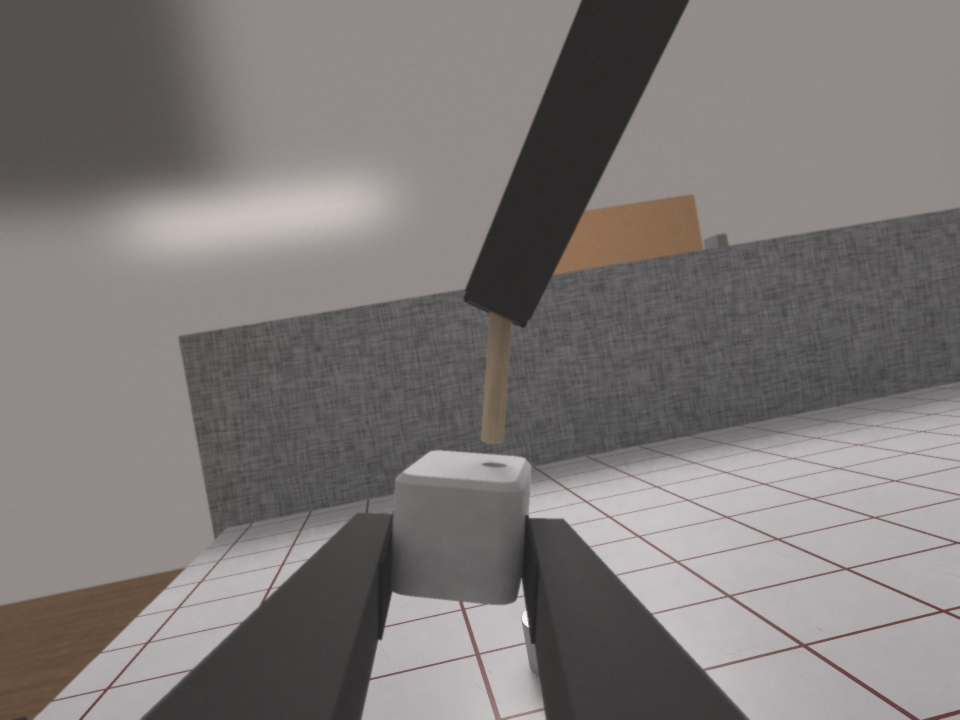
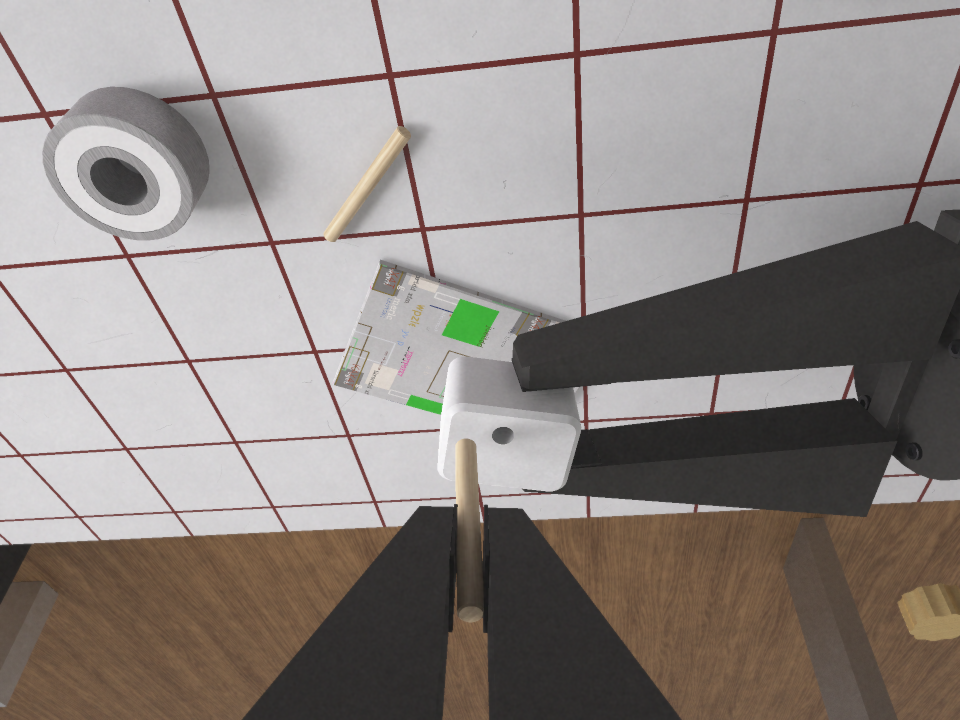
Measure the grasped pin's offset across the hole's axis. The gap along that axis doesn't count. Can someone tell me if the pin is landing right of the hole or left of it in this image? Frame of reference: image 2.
It's landing left of it.

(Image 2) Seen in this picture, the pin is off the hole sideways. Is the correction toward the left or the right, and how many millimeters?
Toward the right, 8.8 mm

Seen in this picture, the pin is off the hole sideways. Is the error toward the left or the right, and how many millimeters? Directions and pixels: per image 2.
Toward the left, 8.8 mm

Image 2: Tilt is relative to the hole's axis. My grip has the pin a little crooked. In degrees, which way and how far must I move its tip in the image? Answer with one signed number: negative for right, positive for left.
-2°

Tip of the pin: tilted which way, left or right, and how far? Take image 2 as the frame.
2° to the left
